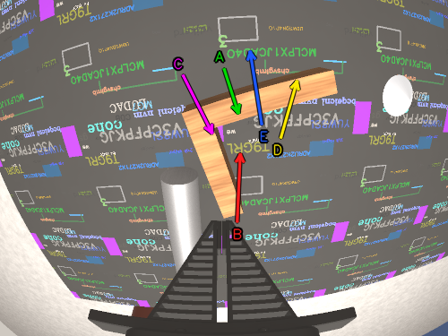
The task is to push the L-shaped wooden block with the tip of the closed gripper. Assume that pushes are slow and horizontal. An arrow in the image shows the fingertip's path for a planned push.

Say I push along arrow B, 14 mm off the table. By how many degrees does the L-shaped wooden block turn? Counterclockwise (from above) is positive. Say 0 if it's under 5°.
0
